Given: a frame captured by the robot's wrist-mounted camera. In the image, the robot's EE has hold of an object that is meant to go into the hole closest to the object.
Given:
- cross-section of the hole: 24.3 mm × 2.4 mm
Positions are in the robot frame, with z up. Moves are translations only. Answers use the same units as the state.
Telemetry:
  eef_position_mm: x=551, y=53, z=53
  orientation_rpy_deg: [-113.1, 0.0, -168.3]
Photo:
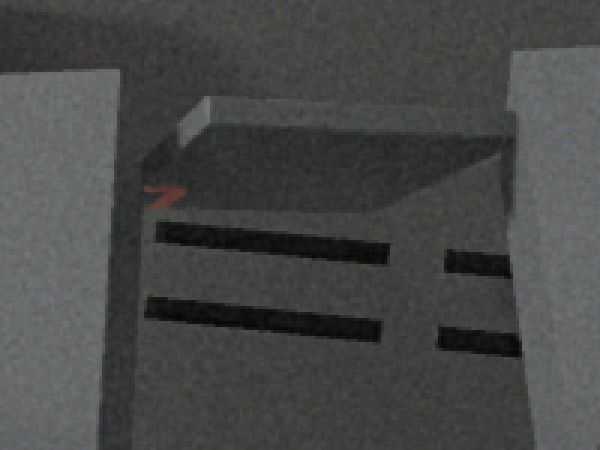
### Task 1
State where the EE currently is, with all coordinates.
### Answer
x=551, y=53, z=53

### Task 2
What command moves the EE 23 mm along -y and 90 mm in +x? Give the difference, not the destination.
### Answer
x=90, y=-23, z=0
